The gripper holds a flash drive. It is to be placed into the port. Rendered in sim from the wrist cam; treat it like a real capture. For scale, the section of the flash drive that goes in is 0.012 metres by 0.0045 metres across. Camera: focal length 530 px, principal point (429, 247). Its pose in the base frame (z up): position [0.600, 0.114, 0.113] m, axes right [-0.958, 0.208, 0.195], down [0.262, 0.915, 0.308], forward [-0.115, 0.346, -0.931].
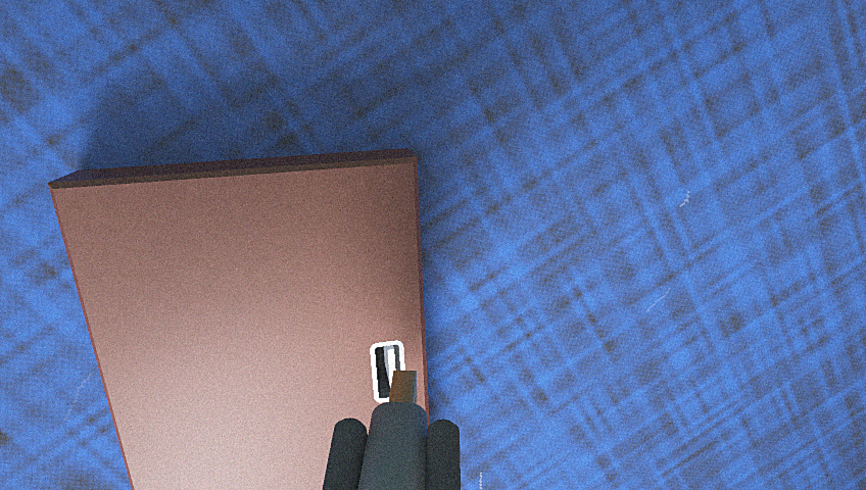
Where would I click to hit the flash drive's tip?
(405, 394)
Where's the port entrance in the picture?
(388, 371)
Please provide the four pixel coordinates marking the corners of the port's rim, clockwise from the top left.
(374, 347), (398, 344), (402, 395), (378, 399)
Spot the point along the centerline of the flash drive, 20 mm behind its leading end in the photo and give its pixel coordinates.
(396, 477)
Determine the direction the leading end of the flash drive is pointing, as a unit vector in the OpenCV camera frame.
[0.03, -0.41, 0.91]
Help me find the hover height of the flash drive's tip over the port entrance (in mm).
11.0 mm
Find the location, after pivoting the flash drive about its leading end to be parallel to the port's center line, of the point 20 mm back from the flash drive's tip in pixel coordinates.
(424, 465)
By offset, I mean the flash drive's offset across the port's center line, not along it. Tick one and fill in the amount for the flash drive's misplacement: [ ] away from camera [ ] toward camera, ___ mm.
Toward camera, 0.9 mm
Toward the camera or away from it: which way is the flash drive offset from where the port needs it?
Toward
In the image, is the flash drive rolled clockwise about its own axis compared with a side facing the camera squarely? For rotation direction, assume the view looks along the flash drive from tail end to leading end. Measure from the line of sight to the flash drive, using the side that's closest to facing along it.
No
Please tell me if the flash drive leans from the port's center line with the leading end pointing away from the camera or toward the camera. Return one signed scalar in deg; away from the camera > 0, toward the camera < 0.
-3
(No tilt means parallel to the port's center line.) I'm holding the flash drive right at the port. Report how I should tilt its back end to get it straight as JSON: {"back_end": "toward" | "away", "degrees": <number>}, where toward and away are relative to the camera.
{"back_end": "toward", "degrees": 3}
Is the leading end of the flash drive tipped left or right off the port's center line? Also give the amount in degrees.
Right, 14 degrees
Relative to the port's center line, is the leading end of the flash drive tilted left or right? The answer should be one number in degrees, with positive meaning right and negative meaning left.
14
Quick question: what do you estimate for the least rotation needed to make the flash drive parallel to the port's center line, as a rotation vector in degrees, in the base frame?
[3, -14, 0]
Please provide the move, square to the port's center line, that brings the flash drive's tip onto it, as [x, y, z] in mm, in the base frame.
[2.2, 0.8, 0.0]
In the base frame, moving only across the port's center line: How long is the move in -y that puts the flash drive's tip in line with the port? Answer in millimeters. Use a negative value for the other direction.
-0.8
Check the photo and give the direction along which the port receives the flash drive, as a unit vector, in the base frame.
[0.00, 0.00, -1.00]
